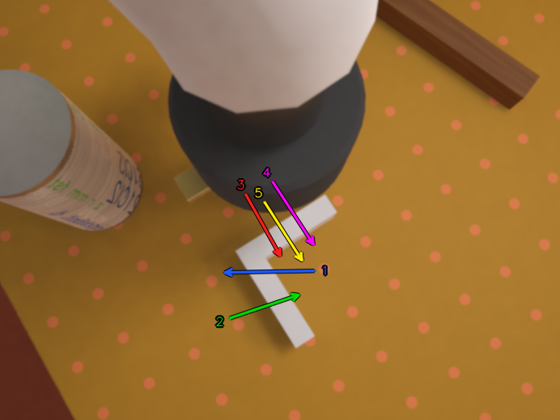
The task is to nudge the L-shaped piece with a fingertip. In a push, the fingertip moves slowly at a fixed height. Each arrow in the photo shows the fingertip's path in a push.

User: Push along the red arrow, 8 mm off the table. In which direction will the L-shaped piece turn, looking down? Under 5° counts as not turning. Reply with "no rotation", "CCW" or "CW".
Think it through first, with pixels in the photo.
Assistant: The push goes from (245, 194) to (280, 255).
In the photo, it goes mostly down.
The center of mass is at (283, 264).
The push's line passes through the center of mass.
Pushing down, through the center of mass, slides it with almost no turn.
Answer: no rotation
